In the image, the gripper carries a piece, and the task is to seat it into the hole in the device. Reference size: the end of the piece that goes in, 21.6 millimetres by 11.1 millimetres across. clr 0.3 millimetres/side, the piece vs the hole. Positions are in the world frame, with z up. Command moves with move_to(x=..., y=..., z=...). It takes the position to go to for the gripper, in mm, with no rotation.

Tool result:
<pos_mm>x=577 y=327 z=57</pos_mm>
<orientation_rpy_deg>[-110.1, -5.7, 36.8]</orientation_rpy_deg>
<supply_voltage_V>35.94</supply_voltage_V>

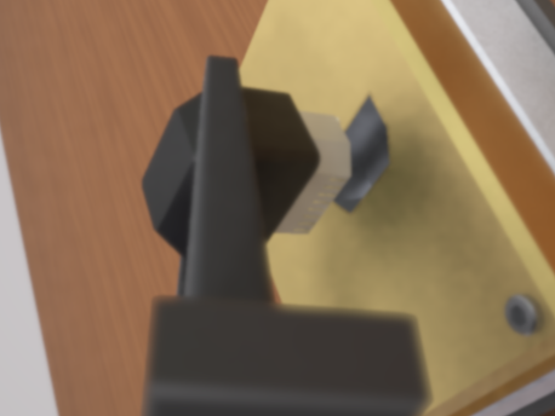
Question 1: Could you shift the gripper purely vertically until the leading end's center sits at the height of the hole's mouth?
move_to(x=577, y=327, z=51)
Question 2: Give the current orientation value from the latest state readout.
[-110.1, -5.7, 36.8]
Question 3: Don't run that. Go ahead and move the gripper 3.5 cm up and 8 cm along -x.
move_to(x=497, y=327, z=92)
